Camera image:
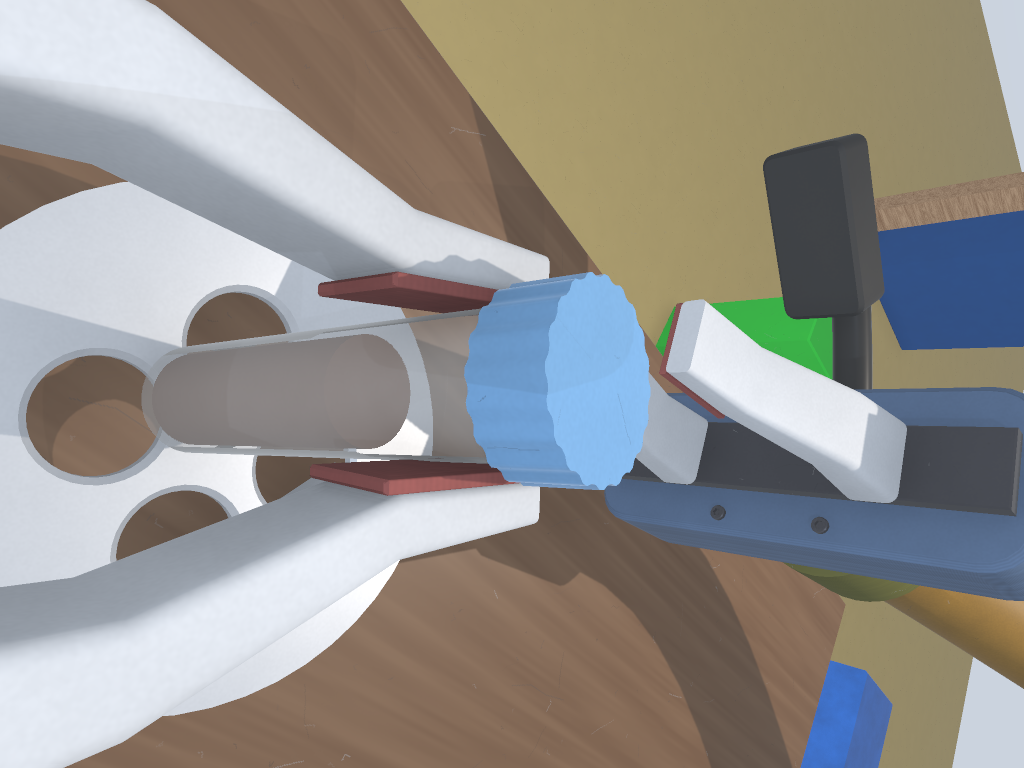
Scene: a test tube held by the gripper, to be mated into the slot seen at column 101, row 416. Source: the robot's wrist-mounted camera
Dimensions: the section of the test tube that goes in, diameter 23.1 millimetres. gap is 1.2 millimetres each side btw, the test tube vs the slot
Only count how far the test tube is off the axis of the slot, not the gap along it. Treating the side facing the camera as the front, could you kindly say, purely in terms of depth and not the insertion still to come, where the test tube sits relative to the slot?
Behind it
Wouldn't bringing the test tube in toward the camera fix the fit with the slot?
Yes
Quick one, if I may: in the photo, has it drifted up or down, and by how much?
Up, 5.5 mm
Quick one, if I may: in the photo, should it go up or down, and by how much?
Down, 5.5 mm
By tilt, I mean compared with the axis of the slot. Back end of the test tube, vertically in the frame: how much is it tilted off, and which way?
3.9°, up
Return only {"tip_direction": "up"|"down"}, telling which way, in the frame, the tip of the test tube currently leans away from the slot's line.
{"tip_direction": "down"}
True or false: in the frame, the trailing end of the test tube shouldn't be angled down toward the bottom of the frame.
False
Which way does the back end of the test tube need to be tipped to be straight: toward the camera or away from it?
The back end needs to be tipped toward the camera.
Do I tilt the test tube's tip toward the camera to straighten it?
No.
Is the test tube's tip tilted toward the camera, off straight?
Yes.
